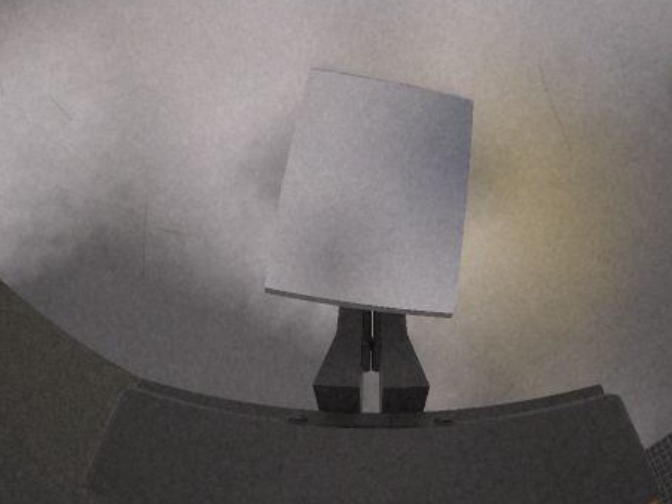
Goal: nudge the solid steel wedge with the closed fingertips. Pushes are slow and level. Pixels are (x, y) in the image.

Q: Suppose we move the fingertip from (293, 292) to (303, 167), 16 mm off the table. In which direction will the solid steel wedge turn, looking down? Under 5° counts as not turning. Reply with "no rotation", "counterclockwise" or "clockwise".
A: clockwise
